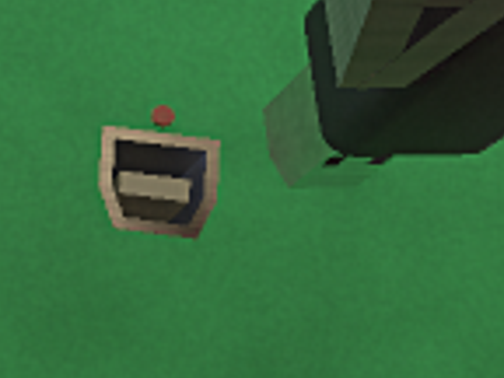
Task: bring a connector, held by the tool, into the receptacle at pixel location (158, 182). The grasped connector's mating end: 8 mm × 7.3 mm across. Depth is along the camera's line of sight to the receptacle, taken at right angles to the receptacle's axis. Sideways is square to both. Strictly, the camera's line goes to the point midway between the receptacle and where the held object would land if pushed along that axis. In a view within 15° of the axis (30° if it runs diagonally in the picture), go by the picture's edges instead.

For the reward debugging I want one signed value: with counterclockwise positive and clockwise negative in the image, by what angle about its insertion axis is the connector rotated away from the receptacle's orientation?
10°

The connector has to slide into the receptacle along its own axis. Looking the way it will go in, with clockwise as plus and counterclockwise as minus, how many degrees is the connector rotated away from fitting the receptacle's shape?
-10°

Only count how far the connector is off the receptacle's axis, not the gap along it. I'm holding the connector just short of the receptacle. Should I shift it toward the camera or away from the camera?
I should shift it toward the camera.

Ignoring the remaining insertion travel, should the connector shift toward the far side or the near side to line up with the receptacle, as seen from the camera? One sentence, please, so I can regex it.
It should shift toward the near side.

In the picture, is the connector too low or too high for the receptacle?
It's too low in the picture.

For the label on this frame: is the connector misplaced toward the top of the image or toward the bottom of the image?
Bottom

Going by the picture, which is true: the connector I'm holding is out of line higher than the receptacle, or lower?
lower
